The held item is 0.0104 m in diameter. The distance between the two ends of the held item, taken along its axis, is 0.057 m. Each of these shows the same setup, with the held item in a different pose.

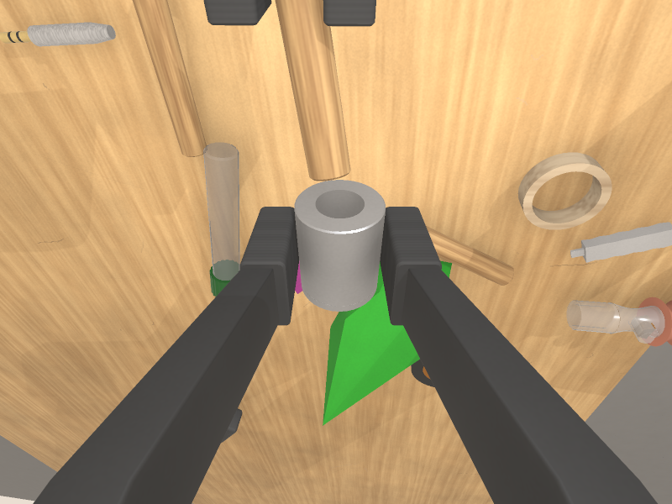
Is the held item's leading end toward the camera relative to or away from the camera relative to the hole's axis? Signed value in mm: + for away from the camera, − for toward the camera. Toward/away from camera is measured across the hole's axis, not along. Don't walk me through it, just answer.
+0.1
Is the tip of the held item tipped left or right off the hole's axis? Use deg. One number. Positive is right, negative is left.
+9

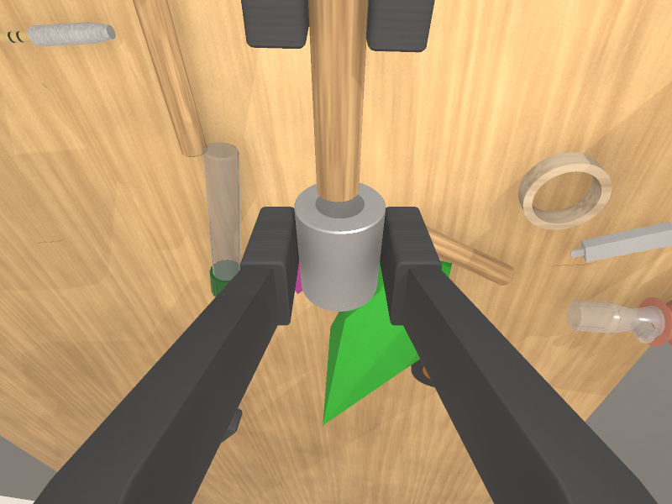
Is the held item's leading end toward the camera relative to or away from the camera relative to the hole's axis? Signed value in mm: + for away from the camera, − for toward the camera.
-2.6
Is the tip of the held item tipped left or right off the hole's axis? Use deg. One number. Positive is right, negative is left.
0

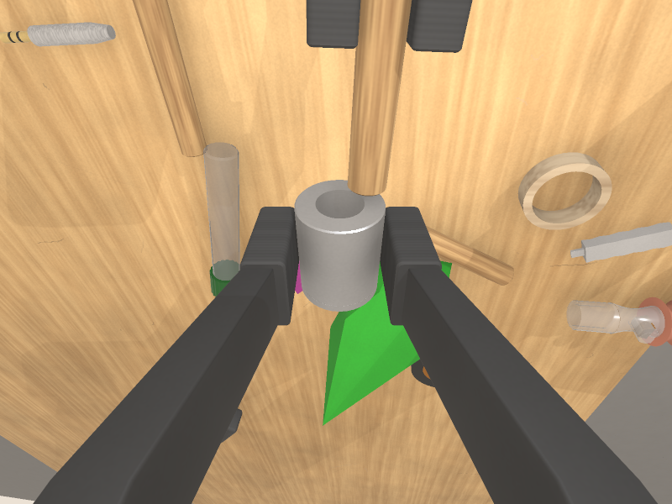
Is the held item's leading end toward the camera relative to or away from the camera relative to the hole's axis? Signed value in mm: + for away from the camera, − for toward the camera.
+4.7
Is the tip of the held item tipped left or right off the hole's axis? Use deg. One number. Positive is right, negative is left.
-2

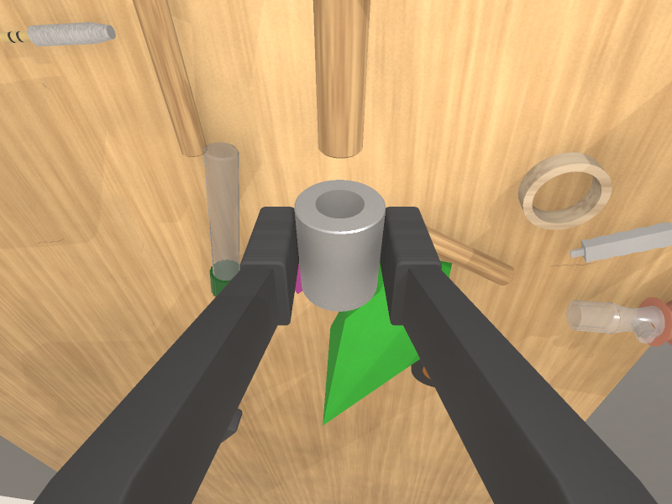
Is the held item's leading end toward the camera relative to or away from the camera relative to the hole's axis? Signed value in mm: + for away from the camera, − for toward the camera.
0.0
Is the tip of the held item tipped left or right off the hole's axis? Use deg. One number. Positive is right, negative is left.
0

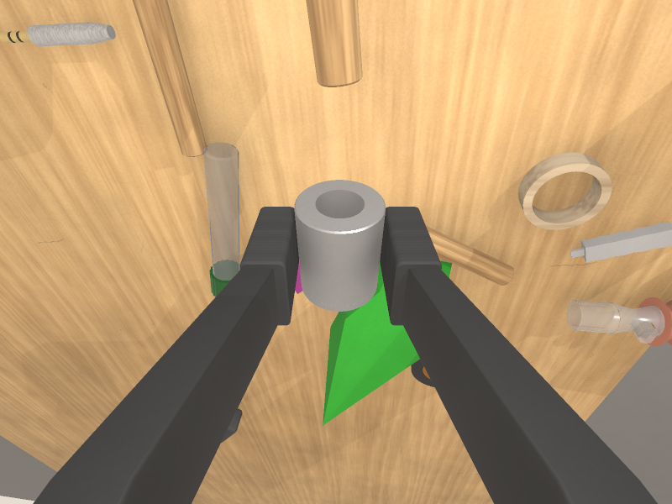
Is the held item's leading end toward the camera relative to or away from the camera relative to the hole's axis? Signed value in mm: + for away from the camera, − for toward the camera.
+8.4
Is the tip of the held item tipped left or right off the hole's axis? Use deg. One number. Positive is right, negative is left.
+7

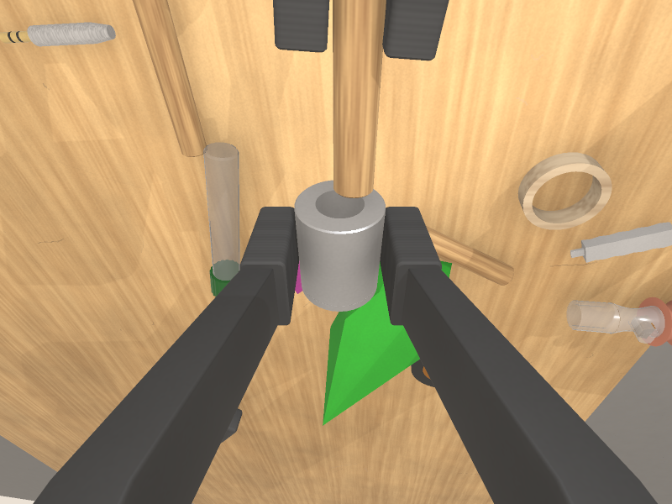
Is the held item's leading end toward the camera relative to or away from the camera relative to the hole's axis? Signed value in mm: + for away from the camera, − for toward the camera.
+2.2
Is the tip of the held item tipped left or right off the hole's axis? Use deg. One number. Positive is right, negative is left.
0

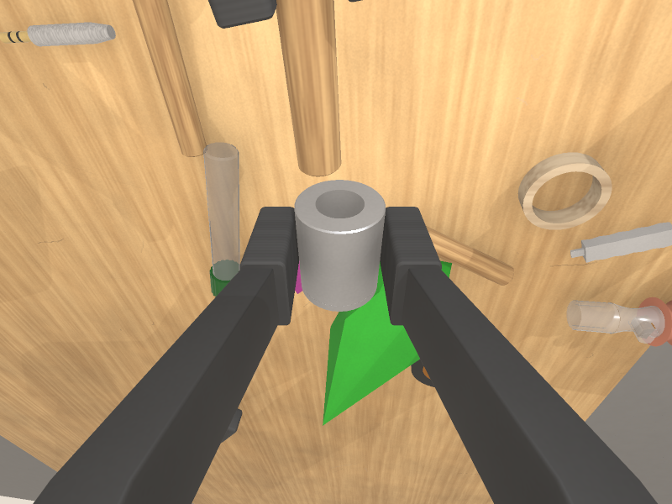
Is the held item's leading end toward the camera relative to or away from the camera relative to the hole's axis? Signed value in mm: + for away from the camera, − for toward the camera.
-0.1
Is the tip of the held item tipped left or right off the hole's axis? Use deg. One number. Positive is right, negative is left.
+3

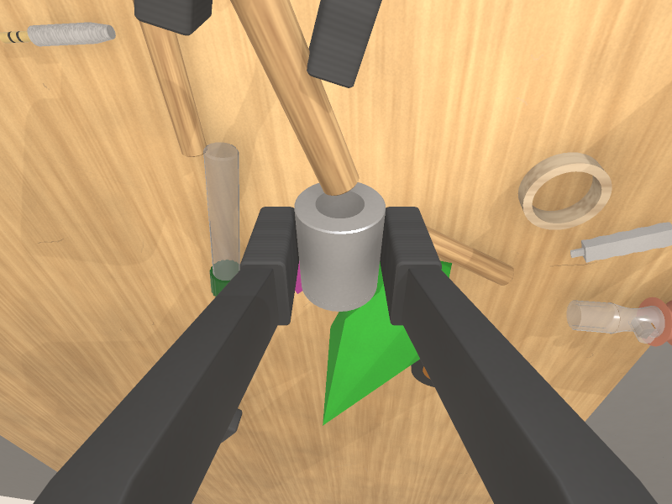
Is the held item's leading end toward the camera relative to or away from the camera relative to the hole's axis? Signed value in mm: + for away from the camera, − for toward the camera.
+5.6
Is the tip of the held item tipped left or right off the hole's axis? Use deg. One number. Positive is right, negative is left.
+21
